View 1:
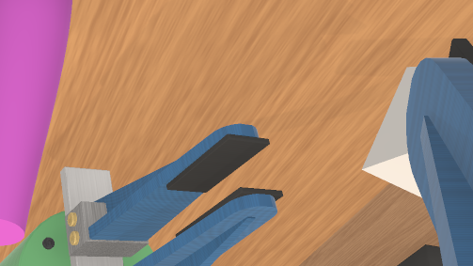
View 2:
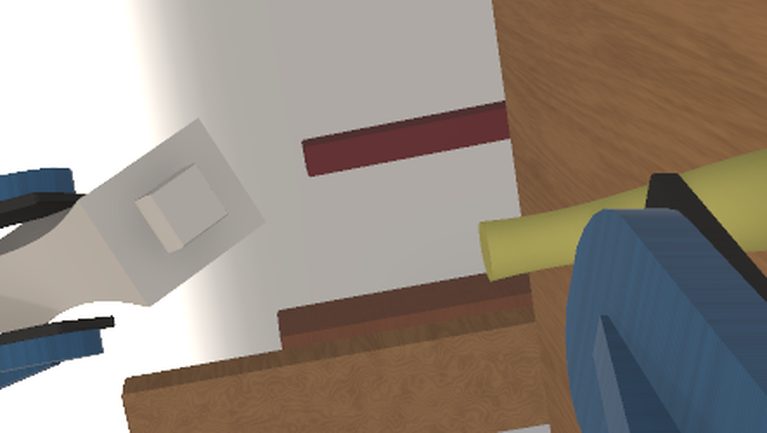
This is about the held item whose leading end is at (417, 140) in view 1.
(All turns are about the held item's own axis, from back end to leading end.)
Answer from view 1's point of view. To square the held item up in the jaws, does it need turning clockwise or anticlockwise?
Anticlockwise

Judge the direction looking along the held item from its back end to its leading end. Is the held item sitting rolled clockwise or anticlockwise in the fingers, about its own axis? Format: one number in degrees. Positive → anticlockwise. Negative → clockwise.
-25.3

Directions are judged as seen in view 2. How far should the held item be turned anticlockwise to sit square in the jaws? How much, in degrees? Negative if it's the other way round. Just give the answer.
-25.3

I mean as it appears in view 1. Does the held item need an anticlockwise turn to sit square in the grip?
Yes
